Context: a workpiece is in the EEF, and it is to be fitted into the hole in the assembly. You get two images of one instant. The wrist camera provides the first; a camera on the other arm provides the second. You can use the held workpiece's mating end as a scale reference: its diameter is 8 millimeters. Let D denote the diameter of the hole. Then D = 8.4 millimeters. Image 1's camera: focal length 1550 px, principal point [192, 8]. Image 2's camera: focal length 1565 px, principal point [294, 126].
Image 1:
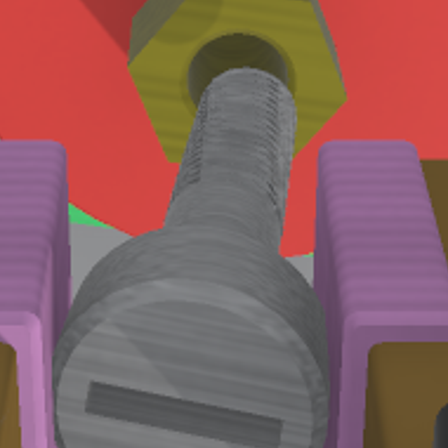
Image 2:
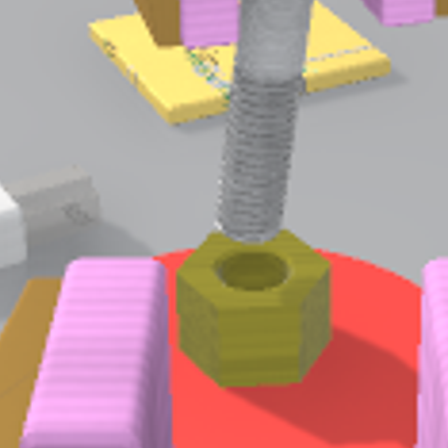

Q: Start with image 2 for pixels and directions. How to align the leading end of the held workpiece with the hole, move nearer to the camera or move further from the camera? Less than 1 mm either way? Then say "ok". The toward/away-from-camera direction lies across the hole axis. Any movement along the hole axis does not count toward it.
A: ok
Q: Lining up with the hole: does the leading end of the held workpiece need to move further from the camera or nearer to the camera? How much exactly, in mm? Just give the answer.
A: Further, 0.1 mm
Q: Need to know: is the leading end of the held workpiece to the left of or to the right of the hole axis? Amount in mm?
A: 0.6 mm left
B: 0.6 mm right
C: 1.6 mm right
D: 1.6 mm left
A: A
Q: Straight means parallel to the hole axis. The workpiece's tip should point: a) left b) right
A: b
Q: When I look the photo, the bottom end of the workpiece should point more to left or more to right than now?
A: right
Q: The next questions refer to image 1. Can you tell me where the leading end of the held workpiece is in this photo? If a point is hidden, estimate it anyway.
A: [247, 112]
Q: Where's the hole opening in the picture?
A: [237, 83]
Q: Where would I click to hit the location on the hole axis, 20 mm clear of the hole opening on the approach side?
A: [245, 194]
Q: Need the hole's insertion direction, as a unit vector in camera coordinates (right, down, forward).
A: [0.00, -0.35, 0.94]
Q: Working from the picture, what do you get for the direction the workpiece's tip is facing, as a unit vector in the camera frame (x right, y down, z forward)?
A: [0.11, -0.30, 0.95]
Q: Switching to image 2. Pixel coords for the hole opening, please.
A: [253, 267]
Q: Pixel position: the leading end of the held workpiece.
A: [248, 225]
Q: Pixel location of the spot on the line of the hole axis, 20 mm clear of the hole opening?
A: [252, 118]
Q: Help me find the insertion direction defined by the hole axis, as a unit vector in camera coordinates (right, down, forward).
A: [0.00, 0.88, 0.48]
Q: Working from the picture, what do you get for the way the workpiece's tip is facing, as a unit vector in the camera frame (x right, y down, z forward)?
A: [-0.12, 0.86, 0.49]
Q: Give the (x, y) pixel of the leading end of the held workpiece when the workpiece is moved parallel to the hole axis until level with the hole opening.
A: [248, 268]
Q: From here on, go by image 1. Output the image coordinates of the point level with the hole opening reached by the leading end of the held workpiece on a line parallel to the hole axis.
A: [245, 83]
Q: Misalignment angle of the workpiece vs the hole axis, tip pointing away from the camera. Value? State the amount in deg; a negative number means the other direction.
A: 3
